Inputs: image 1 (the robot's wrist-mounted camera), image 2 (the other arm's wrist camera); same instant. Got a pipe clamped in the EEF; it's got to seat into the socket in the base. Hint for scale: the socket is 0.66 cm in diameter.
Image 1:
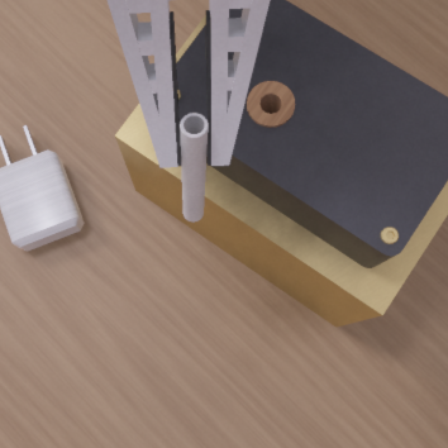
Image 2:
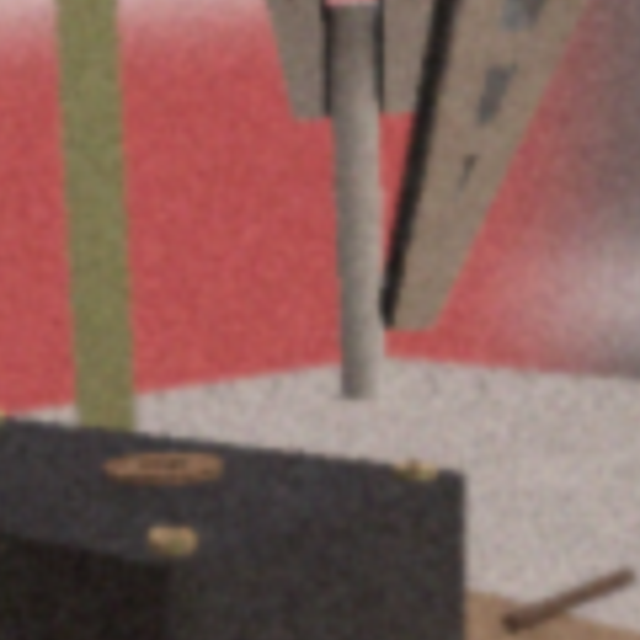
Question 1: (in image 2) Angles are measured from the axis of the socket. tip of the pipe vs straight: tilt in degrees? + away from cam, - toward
+7°

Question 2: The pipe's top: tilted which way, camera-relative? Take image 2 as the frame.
Toward the camera.

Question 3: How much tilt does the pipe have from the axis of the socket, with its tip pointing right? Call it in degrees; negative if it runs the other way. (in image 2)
1
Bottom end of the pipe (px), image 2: (363, 395)
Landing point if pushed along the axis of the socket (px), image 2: (363, 414)
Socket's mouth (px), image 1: (271, 103)
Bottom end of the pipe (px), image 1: (193, 212)
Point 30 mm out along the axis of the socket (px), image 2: (152, 223)

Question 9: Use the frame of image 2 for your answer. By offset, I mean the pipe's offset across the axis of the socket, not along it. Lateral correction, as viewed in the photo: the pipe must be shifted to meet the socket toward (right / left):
Left

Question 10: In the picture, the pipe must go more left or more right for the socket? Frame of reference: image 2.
More left
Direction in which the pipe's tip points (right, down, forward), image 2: [0.11, 0.94, 0.31]
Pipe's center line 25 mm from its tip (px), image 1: (193, 178)
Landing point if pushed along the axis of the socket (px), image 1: (193, 214)

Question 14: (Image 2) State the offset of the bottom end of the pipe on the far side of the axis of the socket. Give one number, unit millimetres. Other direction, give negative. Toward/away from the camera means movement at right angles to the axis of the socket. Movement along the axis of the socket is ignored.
33.0
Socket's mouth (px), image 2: (162, 463)

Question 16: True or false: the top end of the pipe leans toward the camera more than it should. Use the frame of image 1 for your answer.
False
